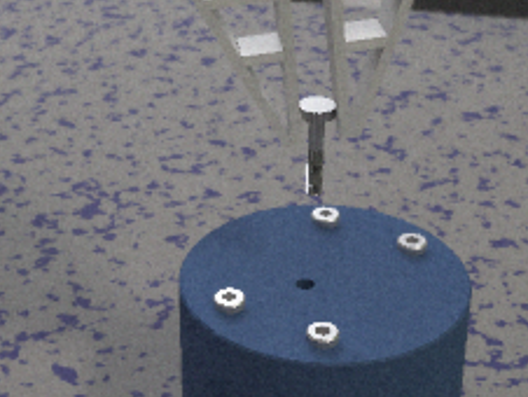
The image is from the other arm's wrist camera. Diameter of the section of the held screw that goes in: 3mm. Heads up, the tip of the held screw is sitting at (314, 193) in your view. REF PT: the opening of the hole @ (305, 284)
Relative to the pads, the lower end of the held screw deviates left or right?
left
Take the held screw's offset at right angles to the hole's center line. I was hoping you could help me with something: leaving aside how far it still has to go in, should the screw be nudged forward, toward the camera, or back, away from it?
forward
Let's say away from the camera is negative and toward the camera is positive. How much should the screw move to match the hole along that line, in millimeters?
+5.0 mm
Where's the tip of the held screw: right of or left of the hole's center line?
right
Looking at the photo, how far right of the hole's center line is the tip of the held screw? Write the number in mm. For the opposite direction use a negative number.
1.3
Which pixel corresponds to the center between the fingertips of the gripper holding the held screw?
(319, 135)
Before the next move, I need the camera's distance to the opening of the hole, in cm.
23.2 cm
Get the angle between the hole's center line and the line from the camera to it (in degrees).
57
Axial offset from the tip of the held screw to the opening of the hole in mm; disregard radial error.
17.6 mm
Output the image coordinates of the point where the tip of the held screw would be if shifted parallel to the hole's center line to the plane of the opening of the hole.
(312, 270)
